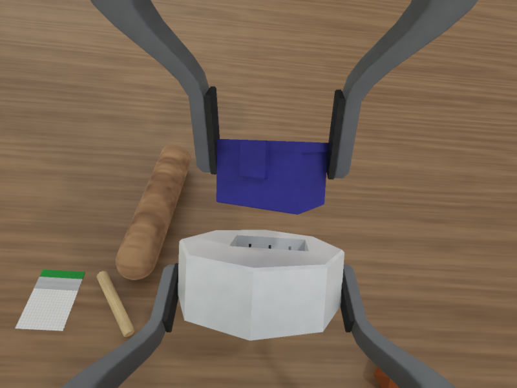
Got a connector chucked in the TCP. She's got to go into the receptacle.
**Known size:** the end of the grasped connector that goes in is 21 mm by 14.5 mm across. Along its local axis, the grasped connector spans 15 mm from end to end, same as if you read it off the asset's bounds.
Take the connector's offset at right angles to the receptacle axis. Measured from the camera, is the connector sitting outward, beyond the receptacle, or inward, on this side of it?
Inward
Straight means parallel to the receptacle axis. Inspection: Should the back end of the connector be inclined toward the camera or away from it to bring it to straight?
The back end should be inclined 4.2° away from the camera.
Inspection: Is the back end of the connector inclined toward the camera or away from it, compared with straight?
The back end is inclined 4.2° toward the camera.
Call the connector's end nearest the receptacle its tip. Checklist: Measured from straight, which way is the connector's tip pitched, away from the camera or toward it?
The tip is pitched 4.2° away from the camera.
